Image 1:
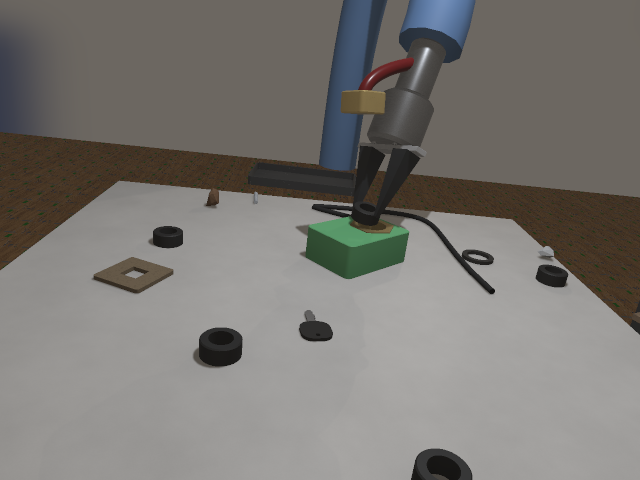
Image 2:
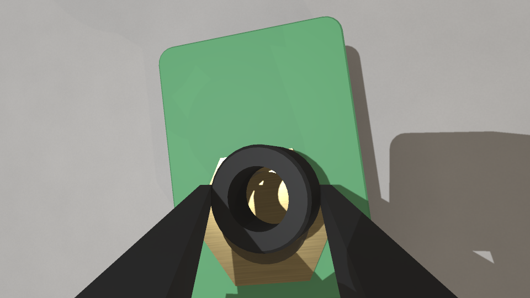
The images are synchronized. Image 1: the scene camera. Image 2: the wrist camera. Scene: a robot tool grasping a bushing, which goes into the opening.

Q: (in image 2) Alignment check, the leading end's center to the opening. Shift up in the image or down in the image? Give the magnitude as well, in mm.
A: 8.8 mm down

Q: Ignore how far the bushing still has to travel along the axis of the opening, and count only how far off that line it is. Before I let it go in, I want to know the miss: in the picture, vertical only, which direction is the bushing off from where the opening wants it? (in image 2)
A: Up

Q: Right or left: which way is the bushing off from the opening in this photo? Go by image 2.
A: It's off to the right.

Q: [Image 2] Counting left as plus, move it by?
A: 4.5 mm

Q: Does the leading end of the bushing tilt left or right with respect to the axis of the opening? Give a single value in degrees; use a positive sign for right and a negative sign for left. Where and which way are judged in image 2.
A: 10

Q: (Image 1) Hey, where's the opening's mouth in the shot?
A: (372, 225)

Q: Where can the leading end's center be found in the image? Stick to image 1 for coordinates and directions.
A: (364, 218)

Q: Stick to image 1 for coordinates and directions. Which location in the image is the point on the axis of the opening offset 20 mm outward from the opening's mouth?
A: (374, 208)

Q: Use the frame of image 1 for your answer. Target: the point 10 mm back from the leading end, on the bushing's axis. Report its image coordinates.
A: (366, 210)

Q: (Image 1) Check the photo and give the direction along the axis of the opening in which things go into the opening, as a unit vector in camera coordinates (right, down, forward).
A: [-0.11, 0.93, 0.36]

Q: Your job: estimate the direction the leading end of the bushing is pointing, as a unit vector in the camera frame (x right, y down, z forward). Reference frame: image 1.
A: [-0.22, 0.85, 0.49]

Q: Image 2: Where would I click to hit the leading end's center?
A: (272, 194)

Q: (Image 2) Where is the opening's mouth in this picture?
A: (263, 217)

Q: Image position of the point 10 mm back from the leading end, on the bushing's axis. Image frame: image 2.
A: (262, 197)

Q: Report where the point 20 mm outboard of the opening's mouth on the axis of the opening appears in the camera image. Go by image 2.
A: (251, 227)

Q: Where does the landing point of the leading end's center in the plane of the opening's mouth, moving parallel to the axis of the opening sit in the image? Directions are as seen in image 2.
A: (276, 192)

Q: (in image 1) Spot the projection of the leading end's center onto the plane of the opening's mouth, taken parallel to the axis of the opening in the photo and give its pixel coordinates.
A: (363, 224)

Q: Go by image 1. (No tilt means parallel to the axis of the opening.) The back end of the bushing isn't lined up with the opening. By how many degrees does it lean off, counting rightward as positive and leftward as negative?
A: +7°

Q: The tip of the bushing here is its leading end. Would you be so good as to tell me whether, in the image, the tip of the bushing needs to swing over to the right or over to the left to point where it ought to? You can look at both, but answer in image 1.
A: It needs to swing 7° over to the right.
